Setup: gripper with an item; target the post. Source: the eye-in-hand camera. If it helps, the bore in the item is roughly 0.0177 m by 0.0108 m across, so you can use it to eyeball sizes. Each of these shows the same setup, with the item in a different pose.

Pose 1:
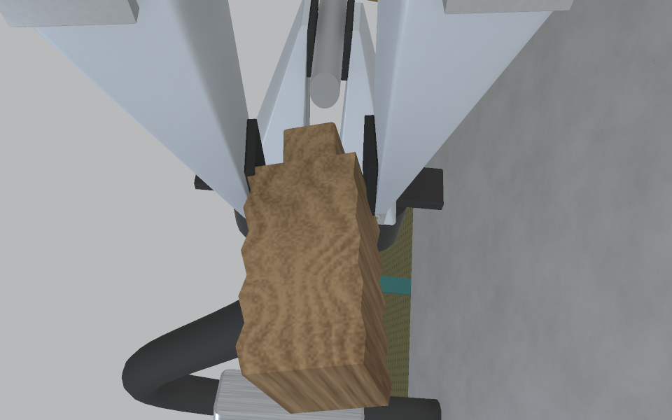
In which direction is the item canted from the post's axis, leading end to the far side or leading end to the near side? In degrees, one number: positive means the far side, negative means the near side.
0
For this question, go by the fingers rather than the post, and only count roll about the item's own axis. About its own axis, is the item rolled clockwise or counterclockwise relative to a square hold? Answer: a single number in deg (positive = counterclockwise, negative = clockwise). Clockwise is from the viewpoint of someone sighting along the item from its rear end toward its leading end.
11
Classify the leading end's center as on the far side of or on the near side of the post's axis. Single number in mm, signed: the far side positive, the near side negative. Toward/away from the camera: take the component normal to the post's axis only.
-10
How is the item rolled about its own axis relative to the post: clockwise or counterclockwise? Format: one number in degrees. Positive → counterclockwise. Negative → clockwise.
15

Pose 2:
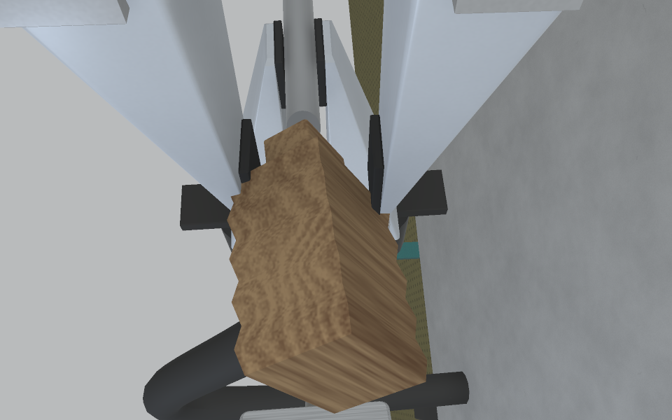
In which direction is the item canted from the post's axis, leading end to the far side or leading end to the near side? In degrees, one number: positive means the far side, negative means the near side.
8
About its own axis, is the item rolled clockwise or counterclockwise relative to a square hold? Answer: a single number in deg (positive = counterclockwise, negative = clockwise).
29
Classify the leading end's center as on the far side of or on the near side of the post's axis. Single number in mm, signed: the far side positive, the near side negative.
0
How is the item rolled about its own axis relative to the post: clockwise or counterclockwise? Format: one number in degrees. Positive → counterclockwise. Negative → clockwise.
28

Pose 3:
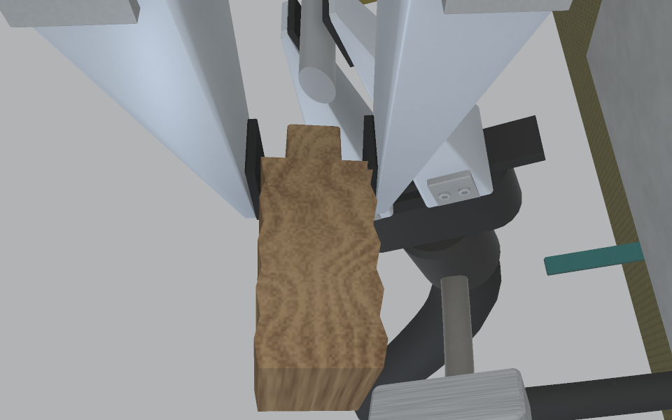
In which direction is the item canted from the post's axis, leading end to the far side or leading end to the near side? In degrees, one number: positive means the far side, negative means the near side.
-1
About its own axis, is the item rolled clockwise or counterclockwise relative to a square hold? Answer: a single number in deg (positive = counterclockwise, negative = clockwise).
-7
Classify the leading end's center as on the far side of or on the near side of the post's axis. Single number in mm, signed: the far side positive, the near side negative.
-3
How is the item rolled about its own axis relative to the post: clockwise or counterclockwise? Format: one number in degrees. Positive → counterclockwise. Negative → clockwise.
-30

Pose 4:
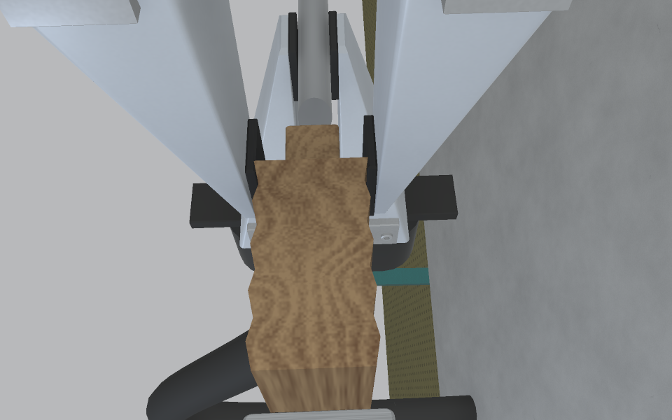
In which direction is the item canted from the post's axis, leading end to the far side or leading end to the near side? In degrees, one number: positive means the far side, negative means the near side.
0
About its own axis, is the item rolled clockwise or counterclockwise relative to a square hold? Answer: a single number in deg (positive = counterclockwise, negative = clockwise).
0
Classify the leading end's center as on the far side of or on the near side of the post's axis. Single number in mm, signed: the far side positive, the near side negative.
0
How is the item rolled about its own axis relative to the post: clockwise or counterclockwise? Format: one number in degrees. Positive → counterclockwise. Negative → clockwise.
0

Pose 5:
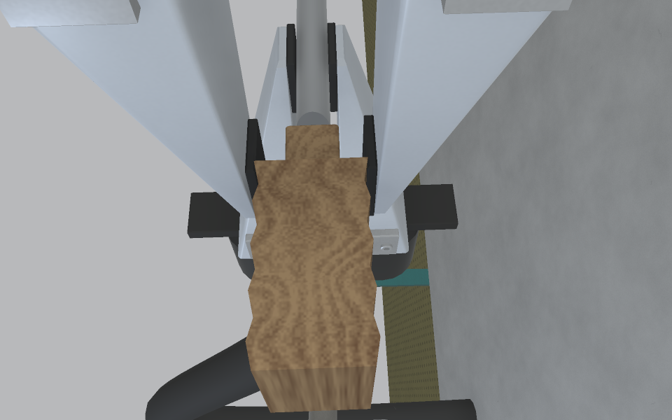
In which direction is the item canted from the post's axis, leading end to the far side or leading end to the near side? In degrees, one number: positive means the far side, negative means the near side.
0
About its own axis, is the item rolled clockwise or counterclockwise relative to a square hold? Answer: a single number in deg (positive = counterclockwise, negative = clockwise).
0
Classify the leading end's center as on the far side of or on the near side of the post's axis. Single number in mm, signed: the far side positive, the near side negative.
0
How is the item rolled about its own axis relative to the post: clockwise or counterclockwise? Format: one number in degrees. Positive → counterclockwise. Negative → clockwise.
0

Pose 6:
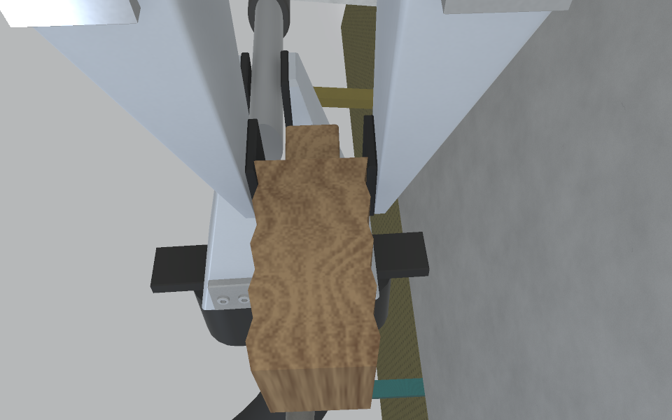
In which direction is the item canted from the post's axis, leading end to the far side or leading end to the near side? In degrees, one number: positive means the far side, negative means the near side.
-11
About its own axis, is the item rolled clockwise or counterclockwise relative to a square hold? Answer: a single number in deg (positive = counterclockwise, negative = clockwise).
0
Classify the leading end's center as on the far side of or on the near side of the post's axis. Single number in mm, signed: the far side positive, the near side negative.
-2
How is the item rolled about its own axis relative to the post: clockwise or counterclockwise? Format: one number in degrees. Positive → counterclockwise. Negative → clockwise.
0

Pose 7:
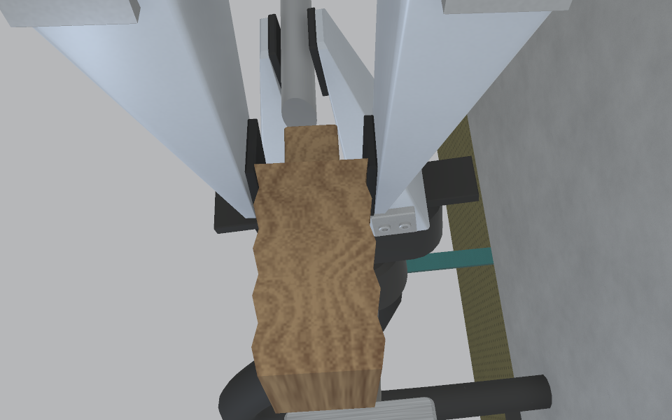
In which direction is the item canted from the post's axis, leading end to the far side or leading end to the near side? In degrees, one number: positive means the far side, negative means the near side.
-1
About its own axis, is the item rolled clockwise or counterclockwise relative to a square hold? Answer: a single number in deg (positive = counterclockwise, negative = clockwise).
0
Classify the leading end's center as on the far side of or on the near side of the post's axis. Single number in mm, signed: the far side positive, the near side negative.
-1
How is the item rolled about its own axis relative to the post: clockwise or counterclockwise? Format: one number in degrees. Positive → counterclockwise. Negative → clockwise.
-8

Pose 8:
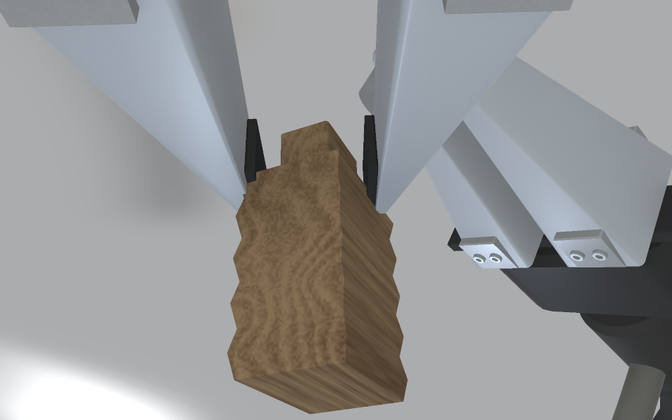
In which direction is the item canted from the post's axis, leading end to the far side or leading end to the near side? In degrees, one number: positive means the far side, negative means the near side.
13
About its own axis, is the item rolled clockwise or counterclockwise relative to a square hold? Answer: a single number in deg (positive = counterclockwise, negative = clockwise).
23
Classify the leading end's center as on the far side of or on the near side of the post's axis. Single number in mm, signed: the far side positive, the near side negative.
-3
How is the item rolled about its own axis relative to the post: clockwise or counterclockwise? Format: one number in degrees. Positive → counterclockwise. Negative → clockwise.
-25
